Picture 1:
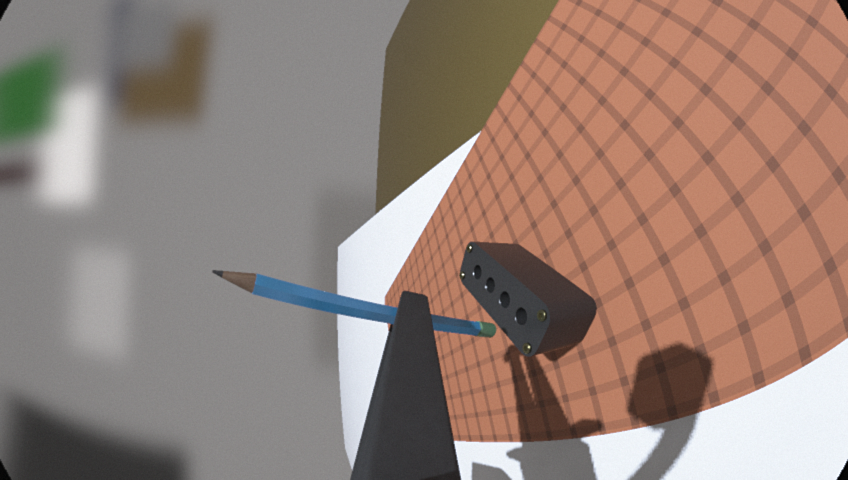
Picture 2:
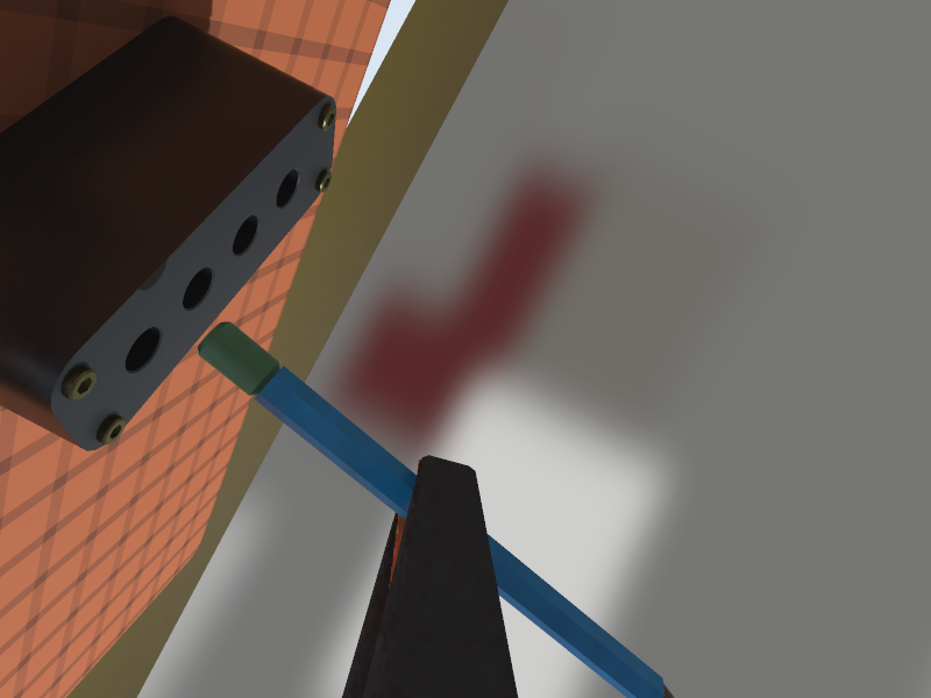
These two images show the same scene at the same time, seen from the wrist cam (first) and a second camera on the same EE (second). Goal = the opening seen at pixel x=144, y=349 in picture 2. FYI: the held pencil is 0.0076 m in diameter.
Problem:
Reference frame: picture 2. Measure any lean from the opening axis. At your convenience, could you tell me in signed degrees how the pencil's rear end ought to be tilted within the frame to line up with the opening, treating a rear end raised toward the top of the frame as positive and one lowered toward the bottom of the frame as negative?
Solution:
+11°
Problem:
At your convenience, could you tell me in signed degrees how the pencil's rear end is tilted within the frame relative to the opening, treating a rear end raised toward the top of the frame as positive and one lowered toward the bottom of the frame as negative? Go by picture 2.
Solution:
-11°
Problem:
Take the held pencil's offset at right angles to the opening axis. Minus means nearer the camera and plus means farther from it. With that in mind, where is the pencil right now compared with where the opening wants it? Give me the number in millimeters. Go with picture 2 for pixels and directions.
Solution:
-8 mm
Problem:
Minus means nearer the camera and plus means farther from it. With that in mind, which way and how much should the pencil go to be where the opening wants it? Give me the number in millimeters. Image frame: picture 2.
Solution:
+8 mm
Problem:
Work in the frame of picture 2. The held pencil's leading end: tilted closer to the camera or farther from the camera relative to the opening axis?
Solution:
Closer
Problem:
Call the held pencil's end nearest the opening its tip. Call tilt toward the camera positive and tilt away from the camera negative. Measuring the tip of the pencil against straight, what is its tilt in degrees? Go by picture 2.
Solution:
+15°
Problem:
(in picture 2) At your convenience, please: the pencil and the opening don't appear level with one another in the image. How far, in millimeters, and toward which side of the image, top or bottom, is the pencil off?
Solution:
Toward the top, 8 mm
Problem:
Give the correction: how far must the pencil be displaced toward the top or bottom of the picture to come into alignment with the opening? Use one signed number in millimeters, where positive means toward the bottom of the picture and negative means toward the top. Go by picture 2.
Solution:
+8 mm
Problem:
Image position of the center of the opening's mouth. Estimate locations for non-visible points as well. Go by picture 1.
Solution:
(520, 316)
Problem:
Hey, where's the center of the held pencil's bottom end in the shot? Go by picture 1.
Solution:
(491, 330)
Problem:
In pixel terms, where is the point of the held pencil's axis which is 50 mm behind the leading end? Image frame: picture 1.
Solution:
(411, 318)
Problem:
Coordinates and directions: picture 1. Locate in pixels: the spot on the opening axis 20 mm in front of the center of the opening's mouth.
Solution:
(488, 320)
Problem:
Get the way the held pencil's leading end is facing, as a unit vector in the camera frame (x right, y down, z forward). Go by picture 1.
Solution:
[0.79, 0.29, 0.55]
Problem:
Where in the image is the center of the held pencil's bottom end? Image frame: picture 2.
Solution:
(209, 334)
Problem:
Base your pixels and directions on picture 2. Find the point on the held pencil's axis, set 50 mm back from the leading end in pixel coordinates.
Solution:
(429, 512)
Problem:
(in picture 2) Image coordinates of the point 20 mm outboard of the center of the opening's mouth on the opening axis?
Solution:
(242, 401)
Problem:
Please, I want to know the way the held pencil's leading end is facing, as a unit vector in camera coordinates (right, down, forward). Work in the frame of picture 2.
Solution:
[-0.73, -0.65, -0.20]
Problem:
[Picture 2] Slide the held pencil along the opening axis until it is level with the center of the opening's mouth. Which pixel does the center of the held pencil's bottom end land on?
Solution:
(148, 302)
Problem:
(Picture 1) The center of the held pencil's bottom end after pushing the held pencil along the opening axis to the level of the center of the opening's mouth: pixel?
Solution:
(509, 328)
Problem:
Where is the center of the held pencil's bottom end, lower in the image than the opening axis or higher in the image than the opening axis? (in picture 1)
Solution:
Lower
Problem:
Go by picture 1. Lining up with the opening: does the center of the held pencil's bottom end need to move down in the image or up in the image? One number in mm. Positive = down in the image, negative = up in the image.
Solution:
-5
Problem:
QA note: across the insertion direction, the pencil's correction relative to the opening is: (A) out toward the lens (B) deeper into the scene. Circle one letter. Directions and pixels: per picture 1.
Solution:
A
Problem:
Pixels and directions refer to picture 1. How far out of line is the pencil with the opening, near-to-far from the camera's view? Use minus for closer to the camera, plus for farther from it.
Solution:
+10 mm
